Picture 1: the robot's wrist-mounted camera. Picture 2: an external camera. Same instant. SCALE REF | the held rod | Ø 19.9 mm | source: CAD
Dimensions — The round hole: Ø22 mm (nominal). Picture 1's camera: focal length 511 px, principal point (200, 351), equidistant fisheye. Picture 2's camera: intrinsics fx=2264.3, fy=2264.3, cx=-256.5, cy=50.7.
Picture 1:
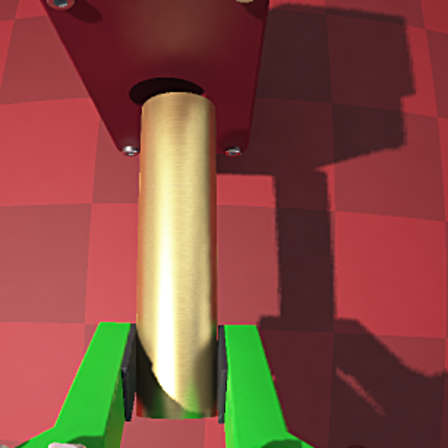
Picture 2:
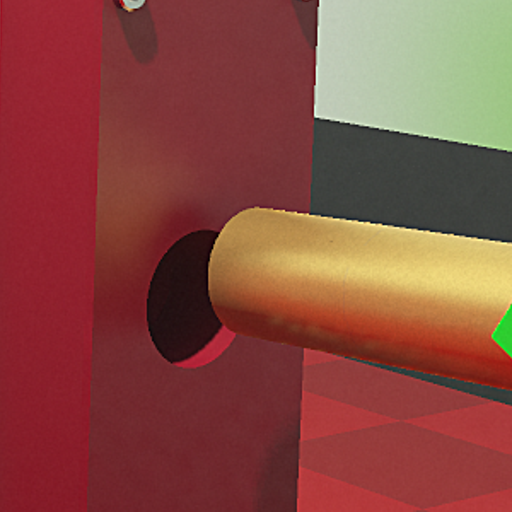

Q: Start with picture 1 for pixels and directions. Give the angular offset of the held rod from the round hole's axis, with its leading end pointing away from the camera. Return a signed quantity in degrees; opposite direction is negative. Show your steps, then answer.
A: If it were straight, the held rod would be seen about 64° from end-on
It's seen about 61° from end-on
Its back end leans 64 - 61 = 3° toward the camera, so its leading end points away from the camera
Answer: 3
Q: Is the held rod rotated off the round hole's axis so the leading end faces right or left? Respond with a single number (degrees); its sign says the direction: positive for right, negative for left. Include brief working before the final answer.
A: Leading end at (178, 110)
50 mm back along its center line: (177, 290)
If it were straight, that would be at (172, 291)
The difference has a component of 4.4 px right
At about 4.0 px/mm, that's 4.4 / 4.0 = 1.1 mm
Its back end leans asin(1.1 / 50) = 1° that way, so its leading end points left
Answer: -1
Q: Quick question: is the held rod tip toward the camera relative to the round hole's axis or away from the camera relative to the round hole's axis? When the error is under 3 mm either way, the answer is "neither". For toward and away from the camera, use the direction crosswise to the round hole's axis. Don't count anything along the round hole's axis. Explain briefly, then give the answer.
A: Picture 1: leading end at (178, 110), round hole at (167, 95)
Picture 2: leading end at (253, 271), round hole at (198, 298)
Let g be the gap along the axis, d the offset away from picture 1's camera, and s the offset to the right in picture 1
s ≈ 3.3 mm
In picture 1 it looks 4.0 mm out along the axis: 0.88 g + 0.47 d - 0.01 s = 4.0
In picture 2 it looks -6.3 mm across the axis (down is positive): 0.98 d - 0.2 s = -6.3
Solving: g = 7.7 mm, d = -5.8 mm
Answer: toward
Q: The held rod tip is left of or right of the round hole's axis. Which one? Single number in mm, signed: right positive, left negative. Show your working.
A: Leading end at (178, 110), round hole at (167, 95)
Gap along the axis ≈ 7.6 mm
Pushed straight in, it lands at (179, 86)
Its miss has a component of 11.9 px right
Scale that way ≈ 3.57 px/mm
Offset = 11.9 / 3.57 = 3.3 mm
Answer: 3.3
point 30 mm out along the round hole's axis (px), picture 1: (162, 192)
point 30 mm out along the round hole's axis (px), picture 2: (345, 339)
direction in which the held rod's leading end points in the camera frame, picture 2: [-0.57, -0.05, 0.82]
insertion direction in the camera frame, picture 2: [-0.55, -0.10, 0.83]
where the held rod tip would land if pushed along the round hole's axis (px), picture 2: (217, 262)
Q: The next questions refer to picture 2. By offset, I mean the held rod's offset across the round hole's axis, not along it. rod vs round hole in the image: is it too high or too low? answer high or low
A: high
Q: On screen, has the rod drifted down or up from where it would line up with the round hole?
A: Up
